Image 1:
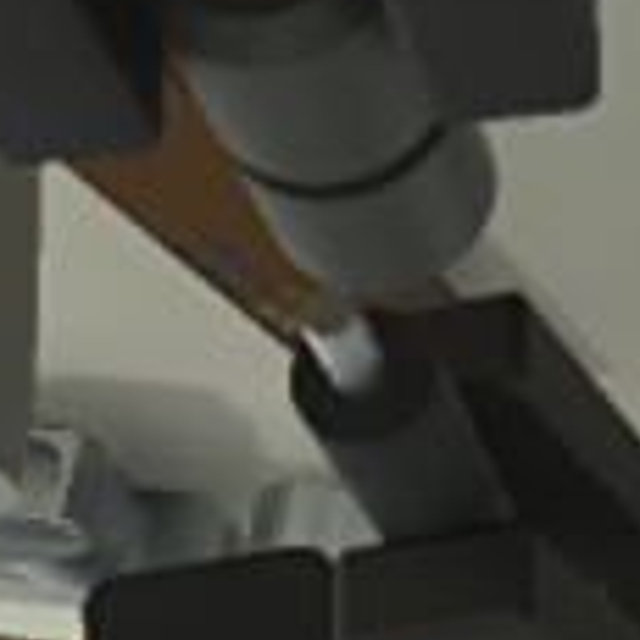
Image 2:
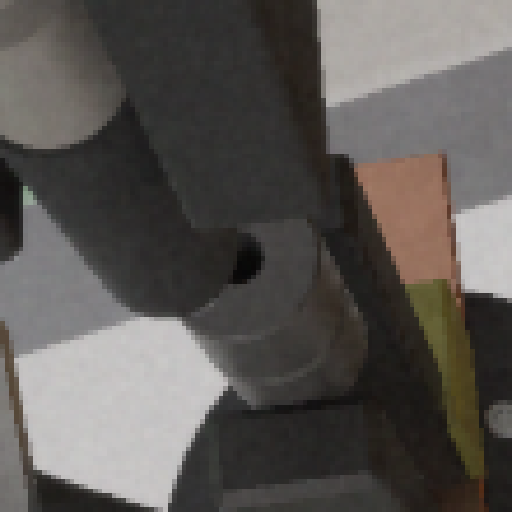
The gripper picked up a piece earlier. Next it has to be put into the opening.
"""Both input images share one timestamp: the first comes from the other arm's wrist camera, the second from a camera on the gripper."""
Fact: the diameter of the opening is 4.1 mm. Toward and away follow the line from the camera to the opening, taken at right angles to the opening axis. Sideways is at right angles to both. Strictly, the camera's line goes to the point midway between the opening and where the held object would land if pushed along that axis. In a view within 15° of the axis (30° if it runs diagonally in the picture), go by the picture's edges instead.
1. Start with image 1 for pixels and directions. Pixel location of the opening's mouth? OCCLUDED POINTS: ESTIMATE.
(384, 192)

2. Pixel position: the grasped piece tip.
(326, 312)

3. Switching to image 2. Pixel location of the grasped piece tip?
(195, 291)

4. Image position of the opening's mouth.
(237, 258)

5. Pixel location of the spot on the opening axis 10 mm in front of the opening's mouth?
(206, 210)

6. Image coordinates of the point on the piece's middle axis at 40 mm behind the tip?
(33, 44)

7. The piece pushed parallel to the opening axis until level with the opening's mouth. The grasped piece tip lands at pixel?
(230, 338)

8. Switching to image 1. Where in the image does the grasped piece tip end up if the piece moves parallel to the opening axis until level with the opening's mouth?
(275, 221)

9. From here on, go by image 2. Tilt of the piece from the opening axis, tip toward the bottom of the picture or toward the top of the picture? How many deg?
Up, 1 deg

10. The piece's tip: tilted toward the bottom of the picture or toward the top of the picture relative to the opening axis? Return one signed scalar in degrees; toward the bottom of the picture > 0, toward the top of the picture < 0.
-1

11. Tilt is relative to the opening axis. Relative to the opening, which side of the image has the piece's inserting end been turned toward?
Left

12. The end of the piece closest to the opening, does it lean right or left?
It leans left.

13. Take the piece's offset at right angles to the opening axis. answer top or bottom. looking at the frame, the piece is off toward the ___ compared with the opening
bottom

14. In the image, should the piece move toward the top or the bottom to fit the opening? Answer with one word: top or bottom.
top
